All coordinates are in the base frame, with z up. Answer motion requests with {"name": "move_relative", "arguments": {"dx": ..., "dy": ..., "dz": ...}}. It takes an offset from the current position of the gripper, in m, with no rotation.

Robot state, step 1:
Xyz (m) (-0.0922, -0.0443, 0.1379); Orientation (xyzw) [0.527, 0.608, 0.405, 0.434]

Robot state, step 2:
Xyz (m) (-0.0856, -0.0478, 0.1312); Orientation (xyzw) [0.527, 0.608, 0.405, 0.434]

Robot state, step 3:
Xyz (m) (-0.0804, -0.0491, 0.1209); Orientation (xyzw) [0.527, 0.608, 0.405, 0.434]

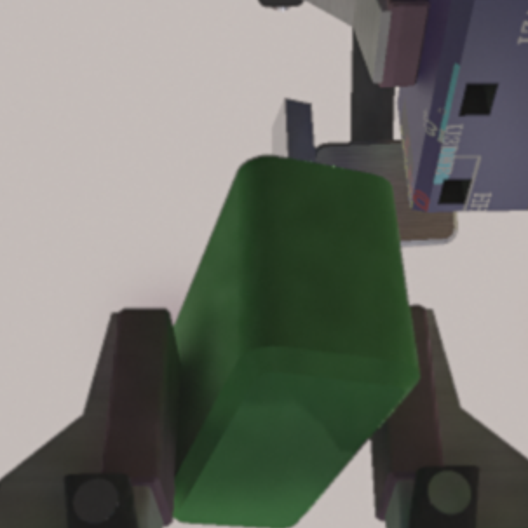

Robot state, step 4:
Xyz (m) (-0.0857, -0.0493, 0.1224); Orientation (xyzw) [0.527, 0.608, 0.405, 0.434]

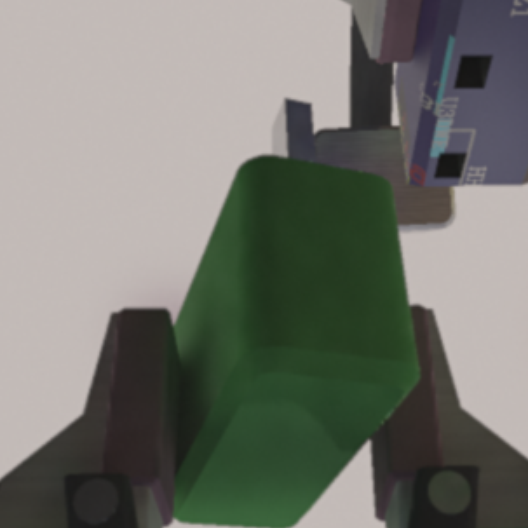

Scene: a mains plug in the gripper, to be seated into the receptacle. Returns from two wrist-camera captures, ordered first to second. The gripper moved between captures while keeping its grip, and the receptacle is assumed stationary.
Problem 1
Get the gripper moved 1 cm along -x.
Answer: {"name": "move_relative", "arguments": {"dx": -0.0100, "dy": 0.0000, "dz": 0.0000}}
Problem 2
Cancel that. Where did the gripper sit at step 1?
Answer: (-0.0922, -0.0443, 0.1379)
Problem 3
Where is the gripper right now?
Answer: (-0.0857, -0.0493, 0.1224)
